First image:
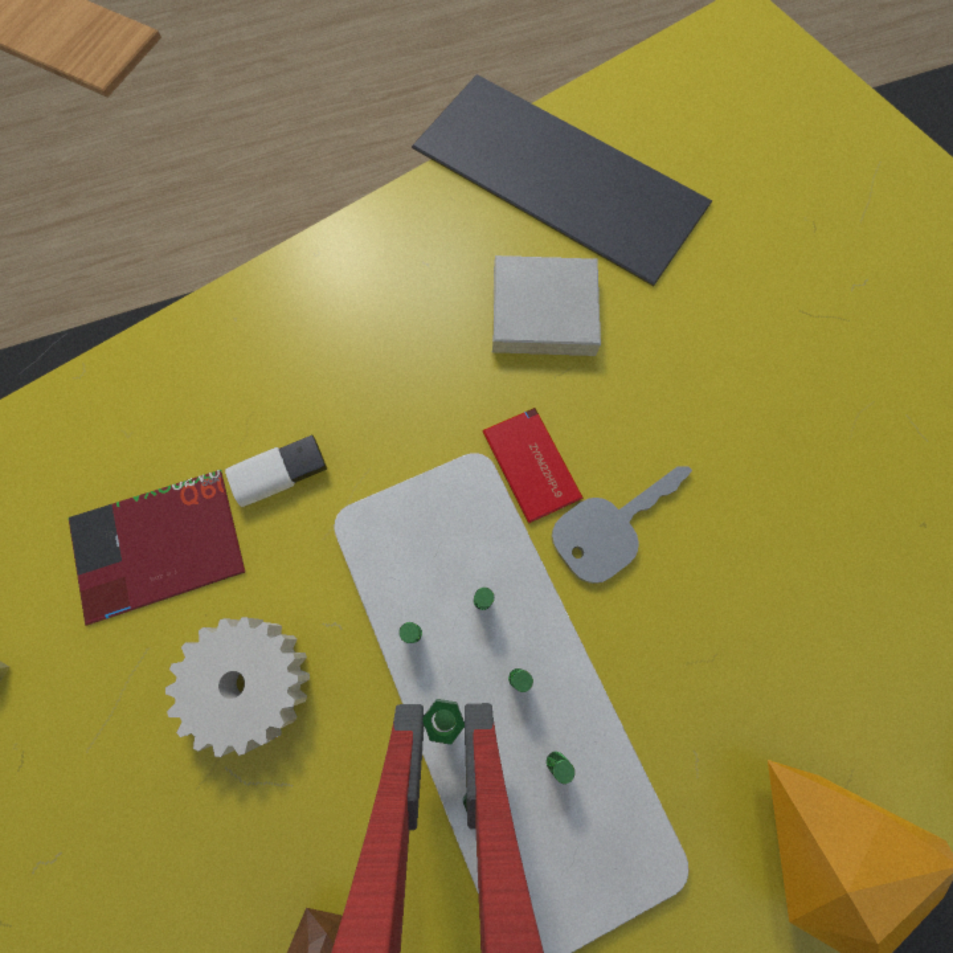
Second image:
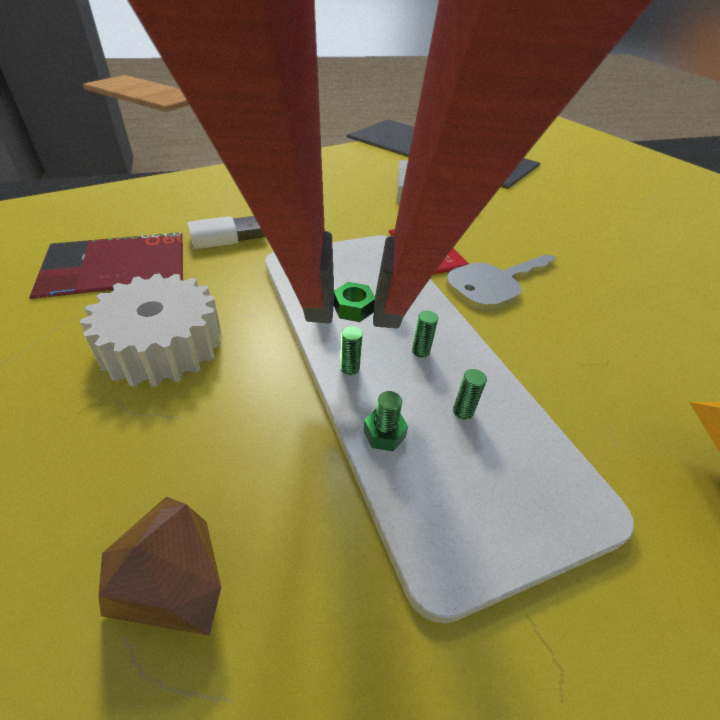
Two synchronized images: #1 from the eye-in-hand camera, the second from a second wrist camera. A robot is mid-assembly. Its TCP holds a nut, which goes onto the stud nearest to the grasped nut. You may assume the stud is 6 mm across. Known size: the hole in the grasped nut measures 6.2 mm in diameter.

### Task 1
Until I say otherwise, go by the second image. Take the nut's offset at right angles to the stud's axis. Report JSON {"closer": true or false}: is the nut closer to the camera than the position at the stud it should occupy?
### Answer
{"closer": false}
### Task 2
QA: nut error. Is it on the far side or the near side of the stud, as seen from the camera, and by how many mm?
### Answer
Far side, 0.8 mm
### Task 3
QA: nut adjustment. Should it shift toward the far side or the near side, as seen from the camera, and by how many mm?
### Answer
Near side, 0.8 mm
